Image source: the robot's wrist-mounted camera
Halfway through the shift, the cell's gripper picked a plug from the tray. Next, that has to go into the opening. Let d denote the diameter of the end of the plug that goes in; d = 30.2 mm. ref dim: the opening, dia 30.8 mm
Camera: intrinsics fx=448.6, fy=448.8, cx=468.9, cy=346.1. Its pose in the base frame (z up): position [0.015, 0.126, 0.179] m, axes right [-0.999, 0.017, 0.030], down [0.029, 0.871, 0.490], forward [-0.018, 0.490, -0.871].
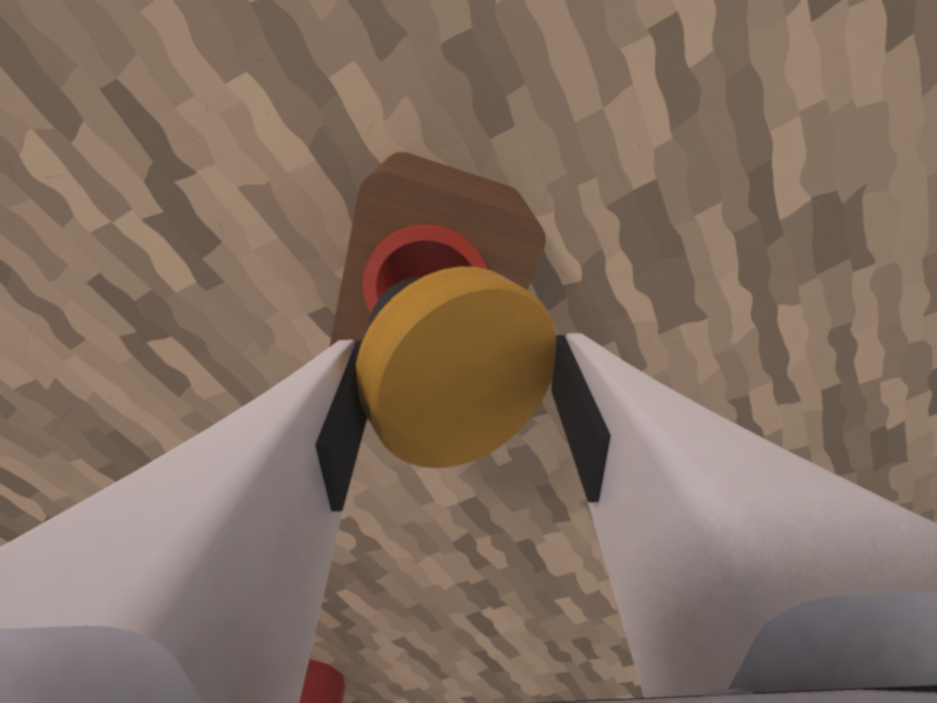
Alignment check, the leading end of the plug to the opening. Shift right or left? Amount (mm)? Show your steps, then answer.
Leading end at (416, 324), opening at (427, 290)
Gap along the axis ≈ 25.3 mm
Pushed straight in, it lands at (422, 286)
Its miss has a component of 5.1 px left
Scale that way ≈ 3.36 px/mm
Offset = 5.1 / 3.36 = 1.5 mm
Answer: Right, 1.5 mm

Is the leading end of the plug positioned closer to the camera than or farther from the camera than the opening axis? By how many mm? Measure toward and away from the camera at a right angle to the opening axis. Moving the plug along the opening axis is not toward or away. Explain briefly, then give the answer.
Leading end at (416, 324), opening at (427, 290)
Gap along the axis ≈ 25.3 mm
Pushed straight in, it lands at (422, 286)
Its miss has a component of 3.0 px closer to the camera
Scale that way ≈ 3.11 px/mm
Offset = 3.0 / 3.11 = 1.0 mm
Answer: Closer, 1.0 mm

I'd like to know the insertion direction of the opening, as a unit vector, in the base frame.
[0.00, 0.00, -1.00]

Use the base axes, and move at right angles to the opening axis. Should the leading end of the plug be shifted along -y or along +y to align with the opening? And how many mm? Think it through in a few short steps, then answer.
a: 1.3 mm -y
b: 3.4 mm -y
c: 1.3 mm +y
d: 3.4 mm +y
Move right ≈ 1.5 mm, along [-0.98, 0.20, 0.00]
Move farther from the camera ≈ 1.0 mm, along [0.20, 0.98, 0.00]
y: 1.5 × 0.2 + 1.0 × 0.98 = 1.3 mm
Answer: c

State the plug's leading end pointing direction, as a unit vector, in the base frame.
[0.45, -0.01, -0.89]

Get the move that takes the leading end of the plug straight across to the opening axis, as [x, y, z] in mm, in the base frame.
[-1.3, 1.3, 0.0]

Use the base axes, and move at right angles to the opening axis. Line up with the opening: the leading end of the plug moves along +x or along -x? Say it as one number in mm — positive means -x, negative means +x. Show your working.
Move right ≈ 1.5 mm, along [-0.98, 0.20, 0.00]
Move farther from the camera ≈ 1.0 mm, along [0.20, 0.98, 0.00]
x: 1.5 × -0.98 + 1.0 × 0.2 = -1.3 mm
Answer: 1.3

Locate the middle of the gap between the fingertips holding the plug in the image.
(461, 366)

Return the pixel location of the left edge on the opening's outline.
(376, 282)

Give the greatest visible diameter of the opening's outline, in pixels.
103 px

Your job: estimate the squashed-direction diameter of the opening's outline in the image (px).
95 px

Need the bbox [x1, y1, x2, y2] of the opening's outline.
[376, 240, 478, 335]

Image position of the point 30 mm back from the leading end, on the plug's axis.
(474, 384)

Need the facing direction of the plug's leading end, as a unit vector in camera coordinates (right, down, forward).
[-0.48, -0.43, 0.76]

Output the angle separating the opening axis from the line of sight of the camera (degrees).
22 deg

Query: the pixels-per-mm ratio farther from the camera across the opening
3.1

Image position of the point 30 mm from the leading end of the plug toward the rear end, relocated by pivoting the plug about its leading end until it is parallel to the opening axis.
(405, 394)
